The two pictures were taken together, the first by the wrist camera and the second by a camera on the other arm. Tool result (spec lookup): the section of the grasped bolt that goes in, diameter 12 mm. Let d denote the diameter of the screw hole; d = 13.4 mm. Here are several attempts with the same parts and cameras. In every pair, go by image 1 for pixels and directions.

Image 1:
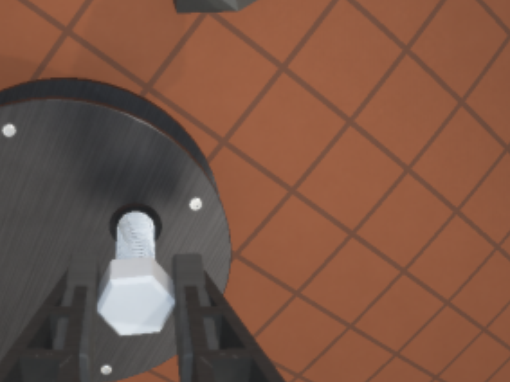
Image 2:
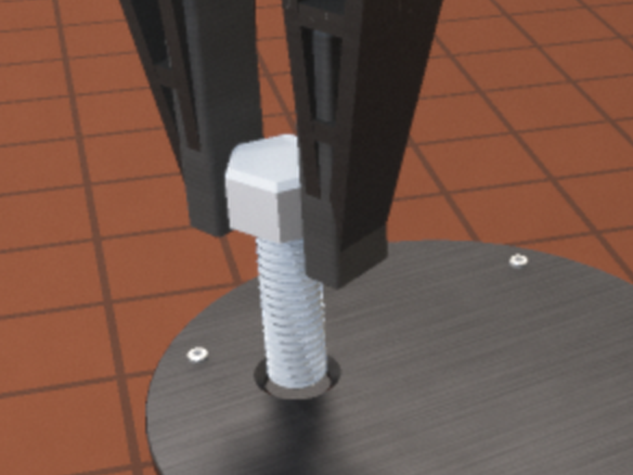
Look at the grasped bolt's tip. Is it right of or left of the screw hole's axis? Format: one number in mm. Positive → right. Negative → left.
0.0
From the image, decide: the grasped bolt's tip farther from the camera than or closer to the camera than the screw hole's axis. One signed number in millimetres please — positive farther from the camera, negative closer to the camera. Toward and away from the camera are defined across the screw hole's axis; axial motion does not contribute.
0.0
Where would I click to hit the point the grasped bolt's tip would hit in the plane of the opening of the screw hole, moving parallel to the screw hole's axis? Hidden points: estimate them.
[135, 226]
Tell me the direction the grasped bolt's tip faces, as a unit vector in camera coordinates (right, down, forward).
[0.00, -0.28, 0.96]

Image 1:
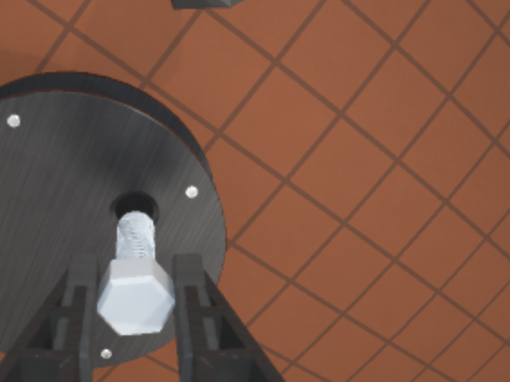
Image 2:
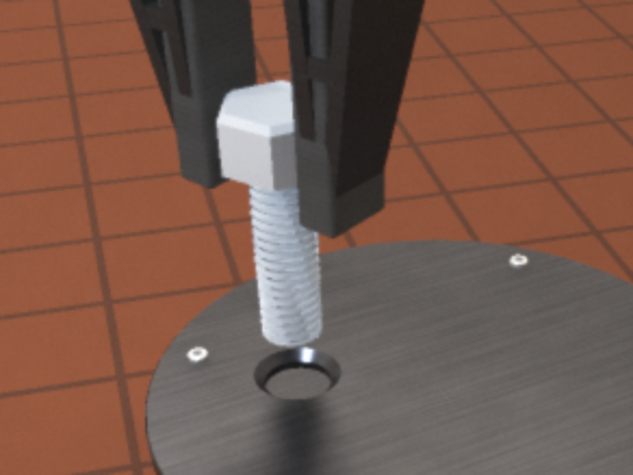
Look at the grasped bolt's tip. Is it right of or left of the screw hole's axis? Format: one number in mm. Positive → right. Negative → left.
+0.4
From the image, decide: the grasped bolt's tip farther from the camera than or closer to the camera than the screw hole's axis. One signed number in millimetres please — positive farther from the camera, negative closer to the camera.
-0.1
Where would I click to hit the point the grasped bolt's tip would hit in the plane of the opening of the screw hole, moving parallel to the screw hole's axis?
[135, 213]
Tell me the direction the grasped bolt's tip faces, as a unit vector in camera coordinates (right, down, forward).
[0.00, -0.28, 0.96]
